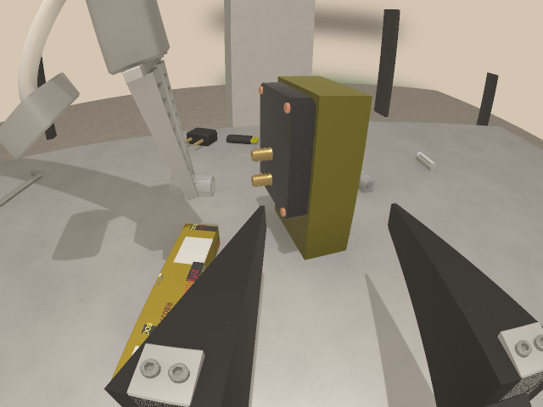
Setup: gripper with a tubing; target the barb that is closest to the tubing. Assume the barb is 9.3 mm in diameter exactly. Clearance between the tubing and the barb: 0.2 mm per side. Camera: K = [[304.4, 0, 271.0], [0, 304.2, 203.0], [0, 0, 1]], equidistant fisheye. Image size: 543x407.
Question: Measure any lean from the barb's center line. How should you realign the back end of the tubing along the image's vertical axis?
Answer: Tilt it down

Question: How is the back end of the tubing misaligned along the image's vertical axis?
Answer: Tilted up

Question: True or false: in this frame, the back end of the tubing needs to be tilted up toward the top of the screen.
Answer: False

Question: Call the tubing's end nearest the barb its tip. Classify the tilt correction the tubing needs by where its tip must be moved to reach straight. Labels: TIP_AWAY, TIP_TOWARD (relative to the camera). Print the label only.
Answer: TIP_AWAY

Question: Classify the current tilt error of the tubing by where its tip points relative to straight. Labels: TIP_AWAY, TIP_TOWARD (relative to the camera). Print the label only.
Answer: TIP_TOWARD
